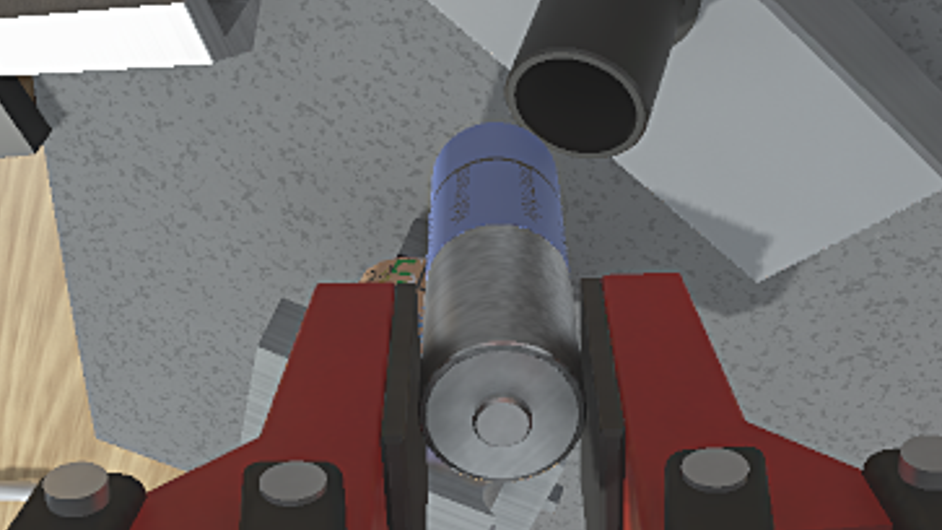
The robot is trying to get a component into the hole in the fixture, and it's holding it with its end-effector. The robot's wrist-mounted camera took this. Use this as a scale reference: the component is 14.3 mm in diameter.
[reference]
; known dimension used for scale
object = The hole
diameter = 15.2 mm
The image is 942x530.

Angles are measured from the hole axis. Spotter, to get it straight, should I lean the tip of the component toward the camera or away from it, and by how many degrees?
Toward the camera, 27°
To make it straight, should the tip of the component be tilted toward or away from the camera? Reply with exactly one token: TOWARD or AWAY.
TOWARD
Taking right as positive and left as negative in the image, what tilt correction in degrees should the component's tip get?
10°
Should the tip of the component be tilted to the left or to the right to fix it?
The tip should be tilted to the right.
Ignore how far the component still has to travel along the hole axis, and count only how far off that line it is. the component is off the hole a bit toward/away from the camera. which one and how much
away, 1.7 mm
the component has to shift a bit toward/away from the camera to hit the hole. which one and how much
toward, 1.7 mm
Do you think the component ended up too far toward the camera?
No
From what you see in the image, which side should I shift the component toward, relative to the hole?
The right
